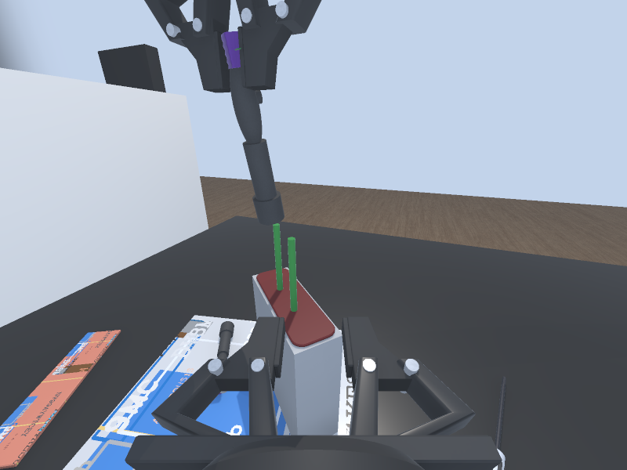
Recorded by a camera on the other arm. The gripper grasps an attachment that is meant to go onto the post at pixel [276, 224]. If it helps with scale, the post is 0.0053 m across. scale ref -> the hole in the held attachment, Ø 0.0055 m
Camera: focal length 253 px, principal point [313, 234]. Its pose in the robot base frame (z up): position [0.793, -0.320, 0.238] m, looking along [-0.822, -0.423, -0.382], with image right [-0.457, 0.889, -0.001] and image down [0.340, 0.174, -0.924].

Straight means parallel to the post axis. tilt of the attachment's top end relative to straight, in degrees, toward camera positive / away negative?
+10°
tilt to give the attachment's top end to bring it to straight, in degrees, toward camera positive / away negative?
-10°
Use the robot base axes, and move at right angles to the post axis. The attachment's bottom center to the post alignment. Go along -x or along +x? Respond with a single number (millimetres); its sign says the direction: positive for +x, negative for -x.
-34
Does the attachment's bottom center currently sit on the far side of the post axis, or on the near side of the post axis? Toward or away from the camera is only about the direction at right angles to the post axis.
Near side
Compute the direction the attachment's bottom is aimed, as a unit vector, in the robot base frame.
[-0.22, 0.00, -0.98]
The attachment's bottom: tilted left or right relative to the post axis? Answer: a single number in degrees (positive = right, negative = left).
7
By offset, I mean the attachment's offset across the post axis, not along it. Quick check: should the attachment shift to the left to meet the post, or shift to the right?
It should shift to the right.
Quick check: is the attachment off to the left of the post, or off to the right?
It's off to the left.
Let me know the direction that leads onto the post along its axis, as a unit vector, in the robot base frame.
[0.00, 0.00, -1.00]
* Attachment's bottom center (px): [271, 218]
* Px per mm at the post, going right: 1.3
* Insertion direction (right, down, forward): [0.00, 0.92, 0.38]
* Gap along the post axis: 19 mm
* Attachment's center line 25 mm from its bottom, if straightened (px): [268, 177]
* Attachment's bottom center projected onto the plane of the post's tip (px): [273, 245]
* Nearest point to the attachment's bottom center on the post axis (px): [274, 201]
